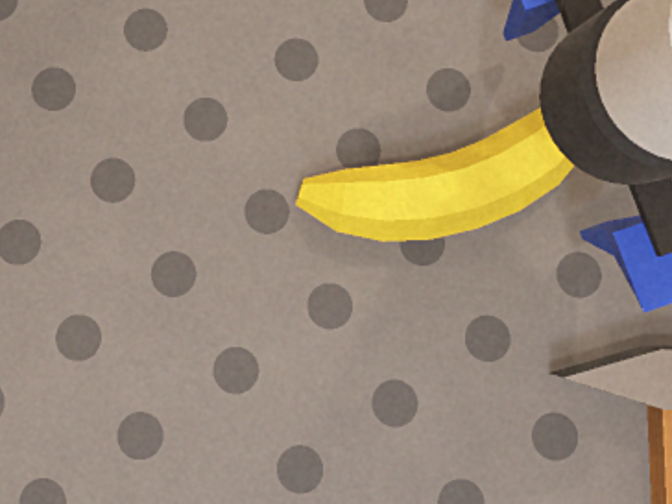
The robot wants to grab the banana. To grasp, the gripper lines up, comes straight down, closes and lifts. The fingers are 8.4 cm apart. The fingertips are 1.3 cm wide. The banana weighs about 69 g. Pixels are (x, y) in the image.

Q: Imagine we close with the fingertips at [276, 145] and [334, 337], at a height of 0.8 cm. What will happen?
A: It slips out as the fingers close.
